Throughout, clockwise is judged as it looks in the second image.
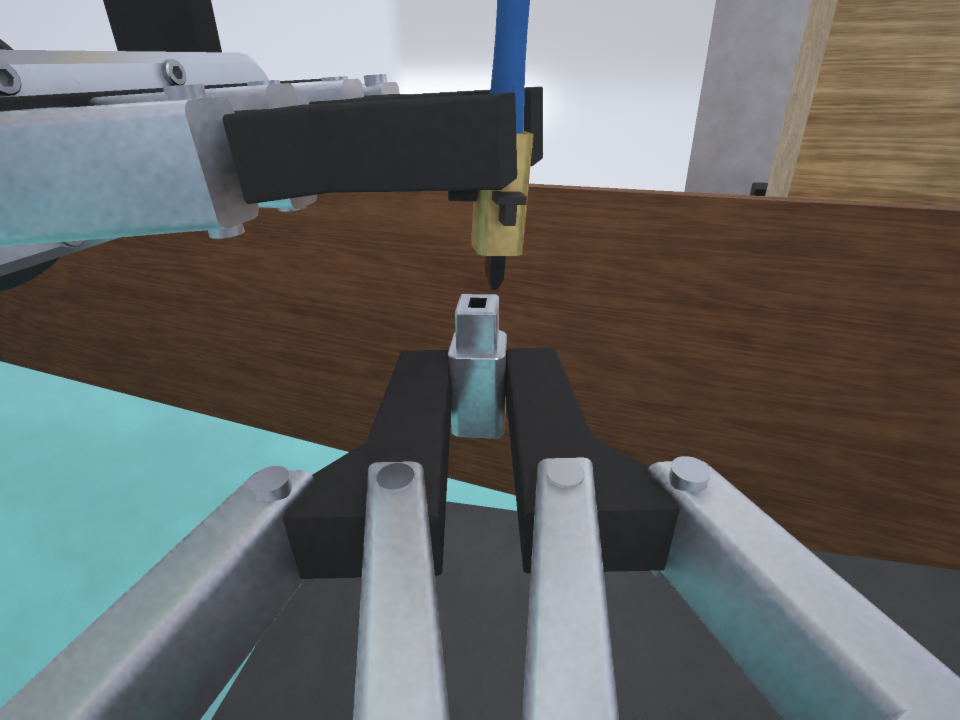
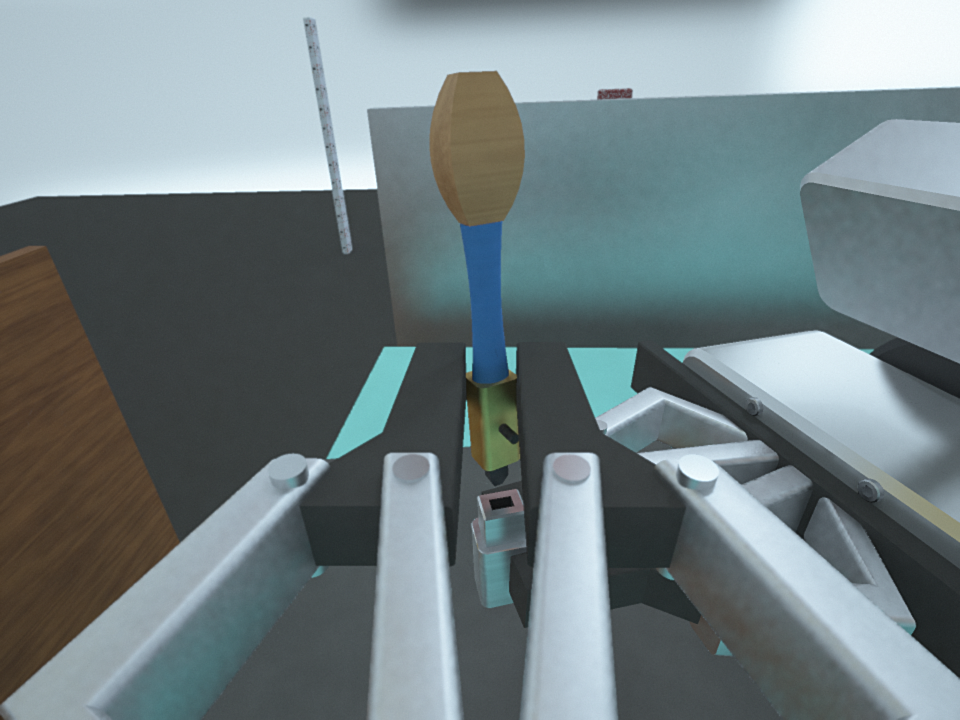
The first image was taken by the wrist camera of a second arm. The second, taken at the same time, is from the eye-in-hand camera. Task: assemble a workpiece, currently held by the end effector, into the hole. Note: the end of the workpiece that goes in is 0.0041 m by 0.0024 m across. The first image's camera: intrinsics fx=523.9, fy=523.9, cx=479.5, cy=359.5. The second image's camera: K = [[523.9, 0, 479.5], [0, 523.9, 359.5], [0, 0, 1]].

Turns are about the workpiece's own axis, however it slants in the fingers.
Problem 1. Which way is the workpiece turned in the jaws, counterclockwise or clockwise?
counterclockwise
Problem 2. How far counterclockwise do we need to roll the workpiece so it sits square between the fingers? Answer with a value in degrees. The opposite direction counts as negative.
-28
